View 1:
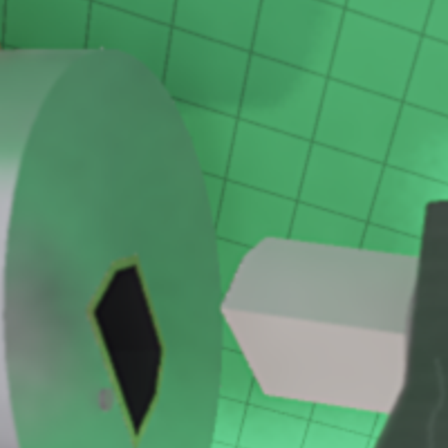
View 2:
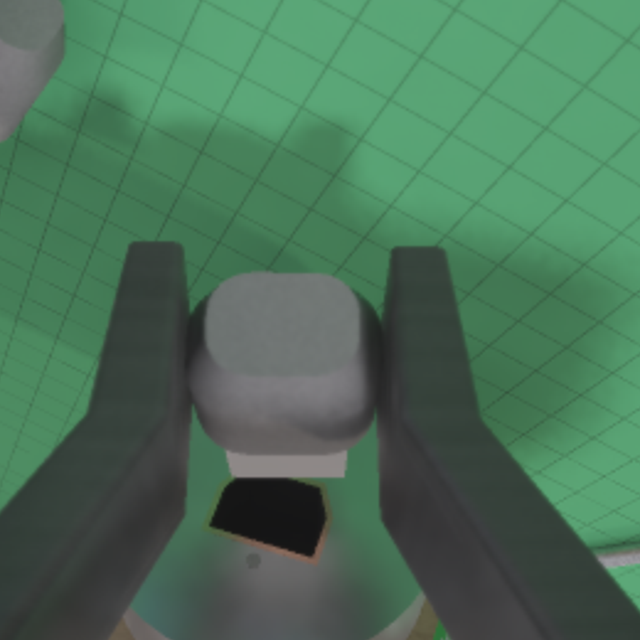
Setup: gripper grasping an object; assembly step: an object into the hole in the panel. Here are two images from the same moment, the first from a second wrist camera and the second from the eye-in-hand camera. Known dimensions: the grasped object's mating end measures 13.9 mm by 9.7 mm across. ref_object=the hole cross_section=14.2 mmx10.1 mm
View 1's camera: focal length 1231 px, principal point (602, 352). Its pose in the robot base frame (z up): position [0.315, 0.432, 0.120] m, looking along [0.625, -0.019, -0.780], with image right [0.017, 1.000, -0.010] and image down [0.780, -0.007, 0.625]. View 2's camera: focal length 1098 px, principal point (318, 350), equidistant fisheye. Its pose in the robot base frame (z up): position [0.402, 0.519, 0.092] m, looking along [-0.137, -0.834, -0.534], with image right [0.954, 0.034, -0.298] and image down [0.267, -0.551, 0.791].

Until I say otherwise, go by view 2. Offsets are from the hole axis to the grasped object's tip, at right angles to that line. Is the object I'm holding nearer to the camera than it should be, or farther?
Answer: It's farther than it should be.
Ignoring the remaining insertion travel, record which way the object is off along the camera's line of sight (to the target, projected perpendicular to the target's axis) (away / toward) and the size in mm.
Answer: Away, 4.7 mm
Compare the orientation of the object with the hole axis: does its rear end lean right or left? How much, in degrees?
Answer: 1 degree left
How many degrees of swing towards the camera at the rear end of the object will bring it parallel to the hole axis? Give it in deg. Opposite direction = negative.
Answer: -11
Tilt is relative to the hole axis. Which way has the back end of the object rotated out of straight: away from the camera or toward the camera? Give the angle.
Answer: Toward the camera, 11°
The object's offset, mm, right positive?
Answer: 2.0 mm
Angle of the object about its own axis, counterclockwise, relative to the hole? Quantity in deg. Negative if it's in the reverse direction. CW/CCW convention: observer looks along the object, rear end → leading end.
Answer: +17
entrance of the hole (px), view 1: (132, 341)
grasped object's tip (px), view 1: (260, 310)
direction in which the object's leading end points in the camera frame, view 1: [-0.98, -0.14, 0.14]
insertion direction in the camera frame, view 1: [-1.00, 0.01, 0.02]
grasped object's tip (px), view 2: (288, 440)
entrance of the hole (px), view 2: (272, 509)
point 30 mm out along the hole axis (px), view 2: (271, 390)
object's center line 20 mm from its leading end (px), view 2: (285, 384)
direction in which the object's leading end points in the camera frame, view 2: [-0.01, 0.38, 0.92]
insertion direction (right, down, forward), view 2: [-0.03, 0.55, 0.83]
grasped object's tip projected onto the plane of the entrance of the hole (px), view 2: (287, 477)
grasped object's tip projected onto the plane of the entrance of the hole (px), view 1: (150, 311)
